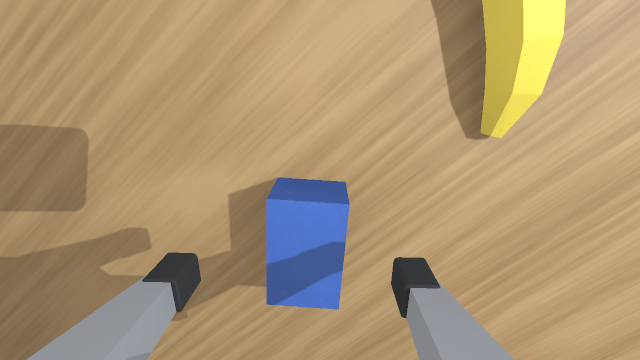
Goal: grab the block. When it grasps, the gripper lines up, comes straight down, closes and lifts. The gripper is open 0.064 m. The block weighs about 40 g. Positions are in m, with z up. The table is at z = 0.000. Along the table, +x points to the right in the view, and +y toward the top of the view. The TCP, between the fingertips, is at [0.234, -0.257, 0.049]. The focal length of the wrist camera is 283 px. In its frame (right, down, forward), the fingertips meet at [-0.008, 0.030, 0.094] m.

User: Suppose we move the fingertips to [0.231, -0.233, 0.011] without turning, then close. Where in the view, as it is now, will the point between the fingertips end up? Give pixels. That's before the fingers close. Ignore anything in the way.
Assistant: [297, 167]

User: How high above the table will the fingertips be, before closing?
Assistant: 0.011 m

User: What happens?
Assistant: The fingers miss it, and close on air.
